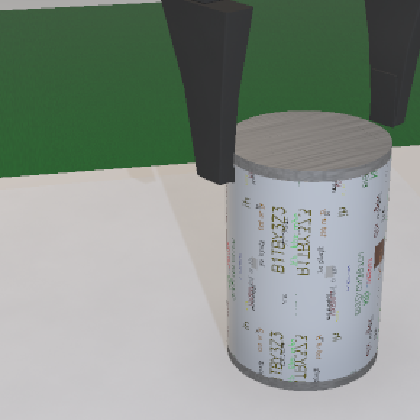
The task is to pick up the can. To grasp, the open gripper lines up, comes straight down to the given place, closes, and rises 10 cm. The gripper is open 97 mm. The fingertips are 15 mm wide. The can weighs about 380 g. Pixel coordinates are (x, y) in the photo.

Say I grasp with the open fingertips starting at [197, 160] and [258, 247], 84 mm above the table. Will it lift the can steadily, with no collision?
No
